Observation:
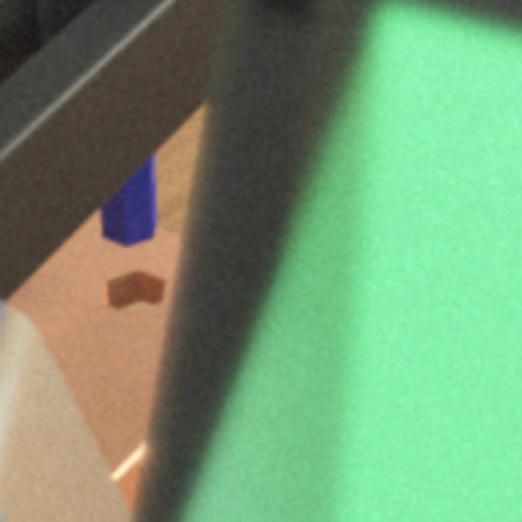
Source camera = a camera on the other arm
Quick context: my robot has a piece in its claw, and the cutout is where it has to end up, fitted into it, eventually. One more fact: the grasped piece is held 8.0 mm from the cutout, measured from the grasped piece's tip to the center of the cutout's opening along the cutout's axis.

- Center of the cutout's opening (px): [134, 291]
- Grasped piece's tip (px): [129, 229]
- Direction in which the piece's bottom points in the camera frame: [-0.04, 0.88, 0.47]
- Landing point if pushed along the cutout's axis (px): [134, 277]
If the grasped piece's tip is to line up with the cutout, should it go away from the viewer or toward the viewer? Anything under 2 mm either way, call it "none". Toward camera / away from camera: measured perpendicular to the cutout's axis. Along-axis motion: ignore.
Toward
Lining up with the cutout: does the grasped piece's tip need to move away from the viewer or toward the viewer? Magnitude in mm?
Toward, 3 mm
